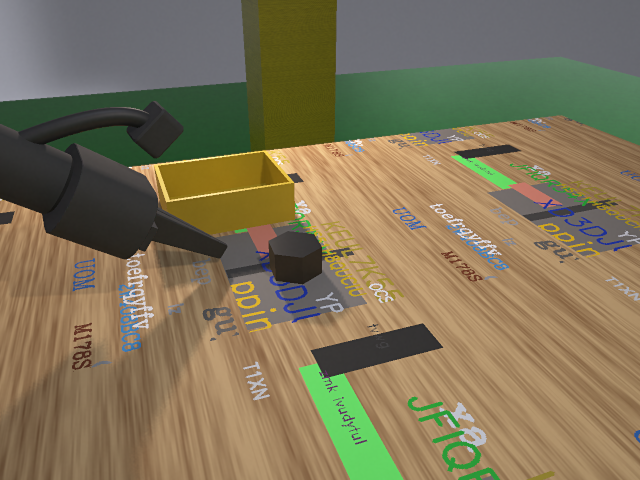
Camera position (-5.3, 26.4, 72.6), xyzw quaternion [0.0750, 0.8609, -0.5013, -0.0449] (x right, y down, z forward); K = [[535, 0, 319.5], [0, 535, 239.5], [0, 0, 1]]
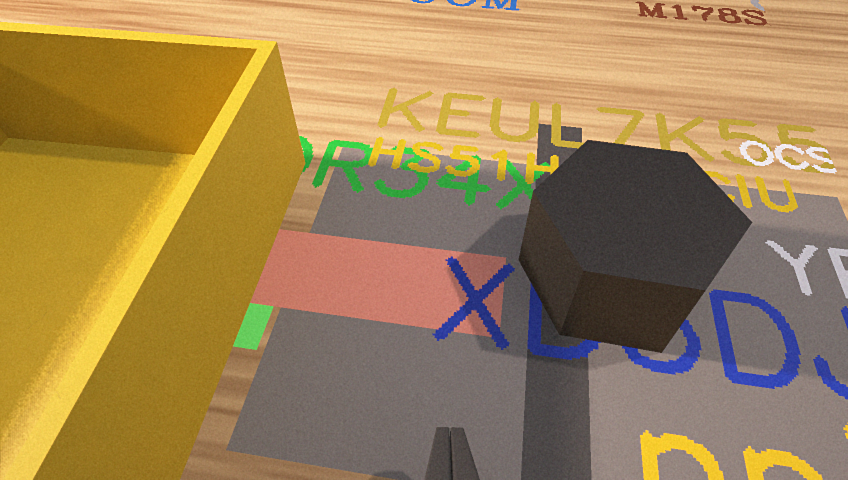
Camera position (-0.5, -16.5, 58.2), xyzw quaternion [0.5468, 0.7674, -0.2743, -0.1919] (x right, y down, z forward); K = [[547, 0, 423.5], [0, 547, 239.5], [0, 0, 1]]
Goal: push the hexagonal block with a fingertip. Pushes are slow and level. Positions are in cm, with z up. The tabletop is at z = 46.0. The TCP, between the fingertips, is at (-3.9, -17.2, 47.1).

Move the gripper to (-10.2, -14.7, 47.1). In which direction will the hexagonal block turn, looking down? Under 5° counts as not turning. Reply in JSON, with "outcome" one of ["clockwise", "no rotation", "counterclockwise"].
{"outcome": "no rotation"}
